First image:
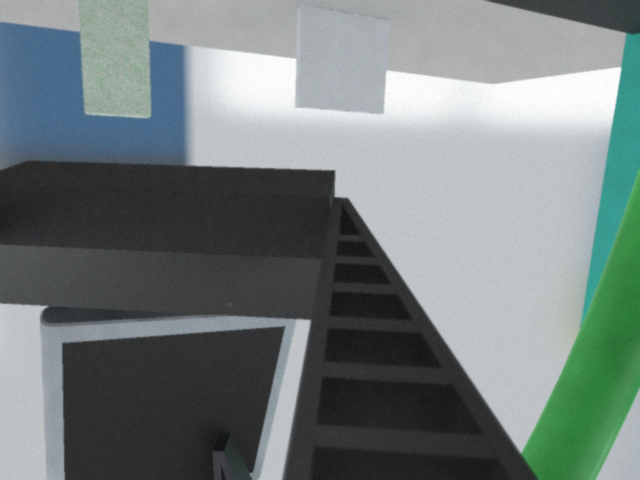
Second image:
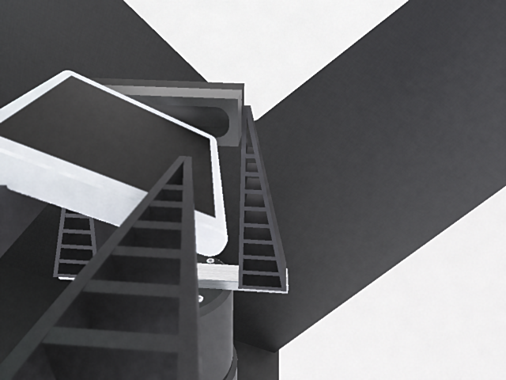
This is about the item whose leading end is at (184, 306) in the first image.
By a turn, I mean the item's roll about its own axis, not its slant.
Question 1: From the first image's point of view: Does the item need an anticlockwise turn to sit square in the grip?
no
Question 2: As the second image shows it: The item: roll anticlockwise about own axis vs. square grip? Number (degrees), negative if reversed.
-28
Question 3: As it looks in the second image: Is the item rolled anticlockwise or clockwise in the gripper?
clockwise
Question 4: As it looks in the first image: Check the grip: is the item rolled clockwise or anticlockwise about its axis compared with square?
anticlockwise
